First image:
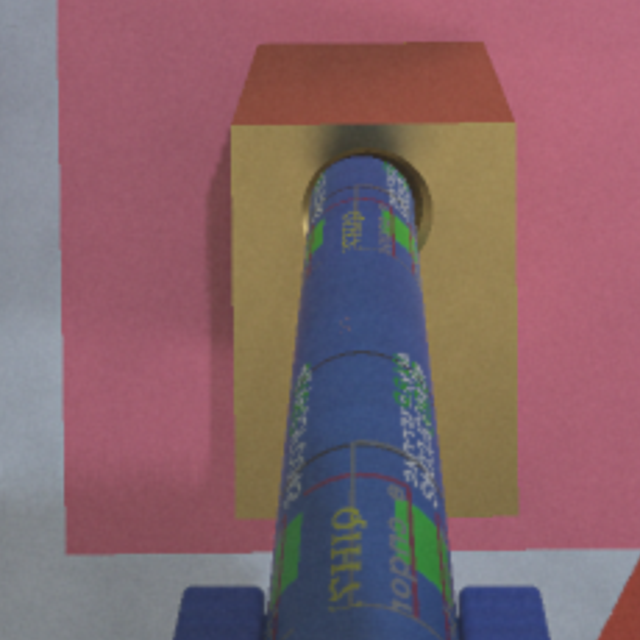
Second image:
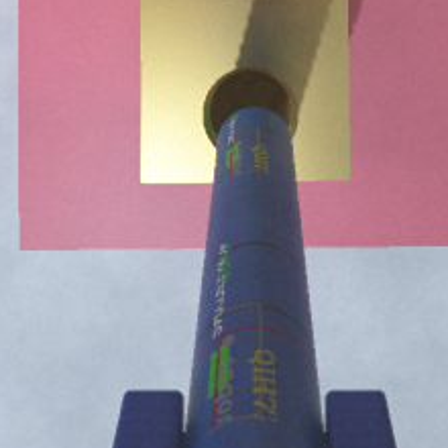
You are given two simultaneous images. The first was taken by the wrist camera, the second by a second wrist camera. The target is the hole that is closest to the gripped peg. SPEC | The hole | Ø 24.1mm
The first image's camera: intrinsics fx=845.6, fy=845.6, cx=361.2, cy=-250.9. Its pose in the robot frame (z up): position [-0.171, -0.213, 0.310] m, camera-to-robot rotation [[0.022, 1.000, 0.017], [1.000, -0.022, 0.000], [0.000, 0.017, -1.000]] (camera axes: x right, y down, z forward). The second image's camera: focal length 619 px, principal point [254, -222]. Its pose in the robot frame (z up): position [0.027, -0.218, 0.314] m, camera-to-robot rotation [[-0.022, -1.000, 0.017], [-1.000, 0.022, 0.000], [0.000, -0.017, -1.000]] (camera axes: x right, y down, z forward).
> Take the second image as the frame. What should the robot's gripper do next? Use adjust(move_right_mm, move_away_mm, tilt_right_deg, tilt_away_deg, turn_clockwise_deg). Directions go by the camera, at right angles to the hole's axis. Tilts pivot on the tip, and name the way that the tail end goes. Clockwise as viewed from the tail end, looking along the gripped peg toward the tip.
adjust(-1.3, -5.0, 0, 1, 0)

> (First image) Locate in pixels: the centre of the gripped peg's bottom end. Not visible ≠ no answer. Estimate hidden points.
[361, 202]

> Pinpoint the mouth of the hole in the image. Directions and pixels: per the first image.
[367, 212]

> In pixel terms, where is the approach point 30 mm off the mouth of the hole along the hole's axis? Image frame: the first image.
[368, 308]

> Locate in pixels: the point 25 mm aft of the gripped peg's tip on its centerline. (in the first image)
[361, 283]

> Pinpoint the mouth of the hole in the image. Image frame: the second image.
[250, 115]

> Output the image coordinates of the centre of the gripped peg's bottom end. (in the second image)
[254, 142]

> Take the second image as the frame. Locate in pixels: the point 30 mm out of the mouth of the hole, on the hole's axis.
[249, 180]

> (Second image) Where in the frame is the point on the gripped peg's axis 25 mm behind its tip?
[254, 199]

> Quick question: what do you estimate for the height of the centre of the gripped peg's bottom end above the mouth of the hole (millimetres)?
5

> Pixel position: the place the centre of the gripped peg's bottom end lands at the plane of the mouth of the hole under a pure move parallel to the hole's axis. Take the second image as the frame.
[254, 132]

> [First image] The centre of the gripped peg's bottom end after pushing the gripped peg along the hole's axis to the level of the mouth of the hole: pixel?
[361, 189]

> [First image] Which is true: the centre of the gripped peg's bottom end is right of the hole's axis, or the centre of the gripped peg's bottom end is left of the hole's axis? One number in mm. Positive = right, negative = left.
-1

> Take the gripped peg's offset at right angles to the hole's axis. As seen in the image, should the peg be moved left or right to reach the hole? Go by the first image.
Right
